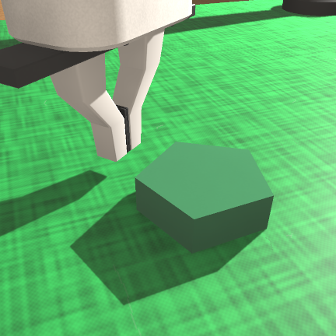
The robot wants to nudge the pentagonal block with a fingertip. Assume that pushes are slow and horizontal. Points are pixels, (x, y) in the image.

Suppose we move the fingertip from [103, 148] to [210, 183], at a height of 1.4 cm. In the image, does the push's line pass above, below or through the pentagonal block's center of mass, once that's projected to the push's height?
Through it

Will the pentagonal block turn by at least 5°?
No
